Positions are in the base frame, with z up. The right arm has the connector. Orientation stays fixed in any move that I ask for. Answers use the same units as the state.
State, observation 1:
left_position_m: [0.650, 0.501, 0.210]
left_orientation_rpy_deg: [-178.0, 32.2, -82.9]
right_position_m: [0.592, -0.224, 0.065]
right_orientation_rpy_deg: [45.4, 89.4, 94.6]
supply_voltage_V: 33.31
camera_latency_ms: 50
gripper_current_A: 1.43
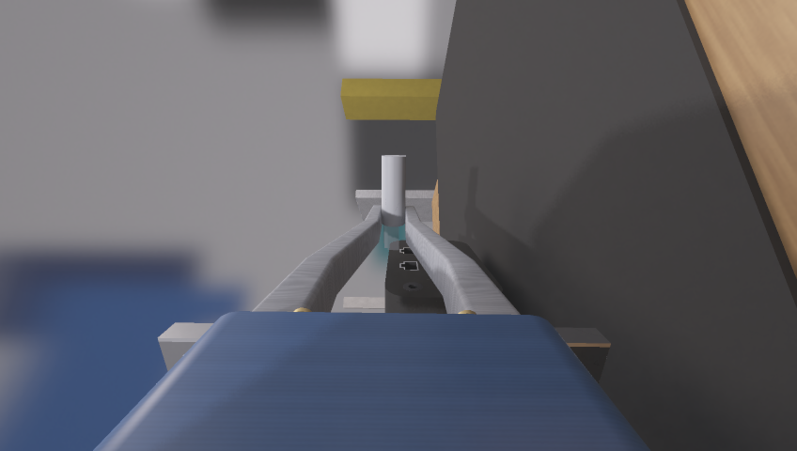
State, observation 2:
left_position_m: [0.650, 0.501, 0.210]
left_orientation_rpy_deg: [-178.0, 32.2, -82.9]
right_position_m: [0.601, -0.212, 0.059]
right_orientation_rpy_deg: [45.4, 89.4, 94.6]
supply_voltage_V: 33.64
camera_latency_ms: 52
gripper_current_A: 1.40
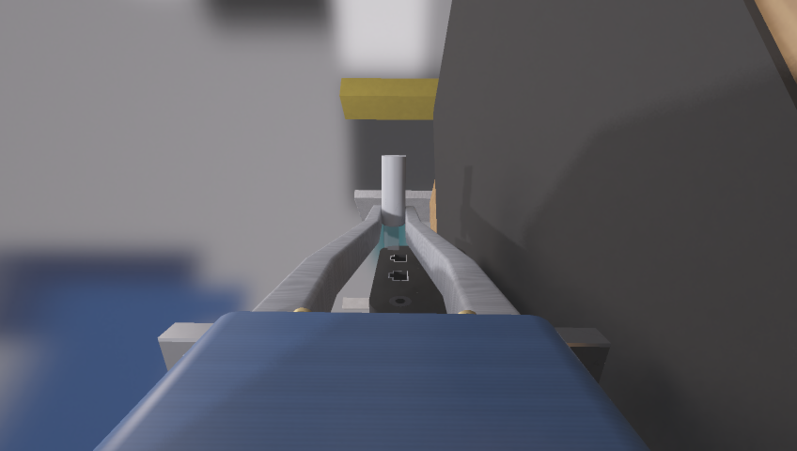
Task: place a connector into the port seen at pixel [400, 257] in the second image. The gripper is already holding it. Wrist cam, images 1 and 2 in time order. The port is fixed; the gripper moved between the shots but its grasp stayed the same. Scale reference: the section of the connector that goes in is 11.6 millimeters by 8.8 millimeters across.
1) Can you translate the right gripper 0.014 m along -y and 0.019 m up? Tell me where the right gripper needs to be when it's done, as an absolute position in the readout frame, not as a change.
[0.601, -0.226, 0.078]
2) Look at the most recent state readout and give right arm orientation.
[45.4, 89.4, 94.6]
